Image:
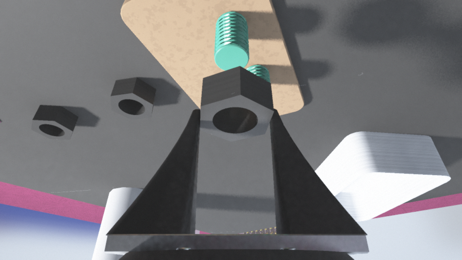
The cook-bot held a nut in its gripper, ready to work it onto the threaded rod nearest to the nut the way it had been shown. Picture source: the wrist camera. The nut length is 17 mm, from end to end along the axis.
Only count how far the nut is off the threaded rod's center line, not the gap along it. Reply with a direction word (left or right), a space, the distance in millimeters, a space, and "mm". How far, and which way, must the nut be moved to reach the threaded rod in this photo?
left 2 mm
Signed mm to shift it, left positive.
2 mm
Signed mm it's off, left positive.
-2 mm
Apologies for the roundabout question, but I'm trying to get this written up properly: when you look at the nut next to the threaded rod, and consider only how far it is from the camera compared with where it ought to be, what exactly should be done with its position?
Move it farther from the camera
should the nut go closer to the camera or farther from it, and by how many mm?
farther from the camera, 1 mm
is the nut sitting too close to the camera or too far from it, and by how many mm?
too close to the camera, 1 mm
